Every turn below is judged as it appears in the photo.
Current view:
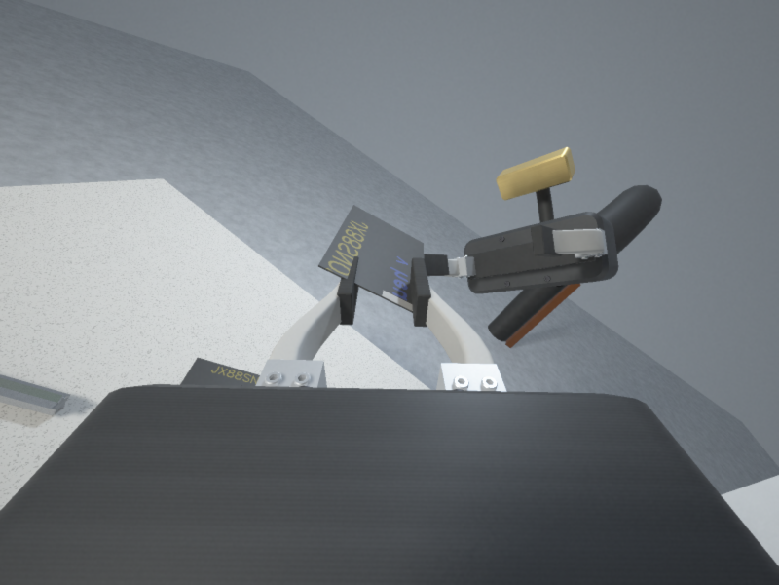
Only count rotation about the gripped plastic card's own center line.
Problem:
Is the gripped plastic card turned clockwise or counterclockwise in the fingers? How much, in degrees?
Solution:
clockwise, 27°
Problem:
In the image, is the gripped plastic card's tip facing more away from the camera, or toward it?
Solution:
away
